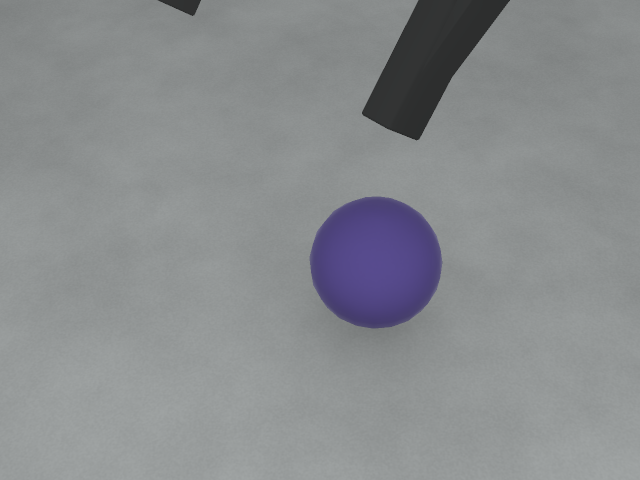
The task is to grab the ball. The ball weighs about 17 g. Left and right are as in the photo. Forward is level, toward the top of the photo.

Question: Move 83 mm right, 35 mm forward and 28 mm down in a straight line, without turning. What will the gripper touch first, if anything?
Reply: Nothing
